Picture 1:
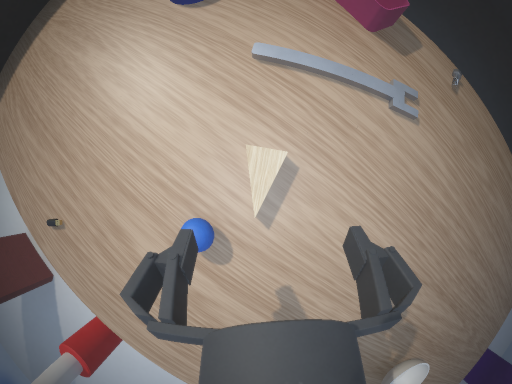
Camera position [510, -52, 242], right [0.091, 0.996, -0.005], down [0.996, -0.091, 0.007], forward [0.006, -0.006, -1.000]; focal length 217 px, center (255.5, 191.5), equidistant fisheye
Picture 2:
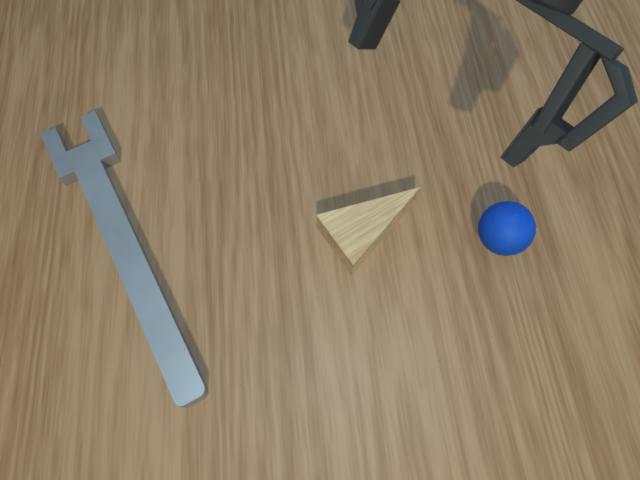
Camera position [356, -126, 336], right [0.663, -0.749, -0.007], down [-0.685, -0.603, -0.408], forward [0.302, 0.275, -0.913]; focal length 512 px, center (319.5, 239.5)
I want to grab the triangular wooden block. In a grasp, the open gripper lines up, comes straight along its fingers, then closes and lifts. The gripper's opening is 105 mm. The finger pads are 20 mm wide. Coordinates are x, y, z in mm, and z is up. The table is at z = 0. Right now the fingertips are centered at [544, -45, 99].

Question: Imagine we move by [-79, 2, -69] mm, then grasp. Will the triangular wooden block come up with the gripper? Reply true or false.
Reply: false

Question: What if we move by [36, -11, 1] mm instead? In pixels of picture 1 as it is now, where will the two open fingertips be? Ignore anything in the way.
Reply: [188, 286] and [332, 284]

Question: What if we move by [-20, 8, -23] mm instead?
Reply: [211, 207] and [343, 205]

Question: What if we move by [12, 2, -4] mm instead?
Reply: [202, 254] and [346, 250]

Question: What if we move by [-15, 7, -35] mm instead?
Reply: [212, 211] and [336, 209]

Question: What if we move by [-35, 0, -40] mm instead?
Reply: [204, 189] and [325, 187]

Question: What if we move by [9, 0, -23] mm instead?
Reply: [205, 244] and [335, 241]

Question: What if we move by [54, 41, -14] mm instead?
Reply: [261, 297] and [380, 285]

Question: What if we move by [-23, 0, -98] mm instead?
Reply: [217, 200] and [310, 199]
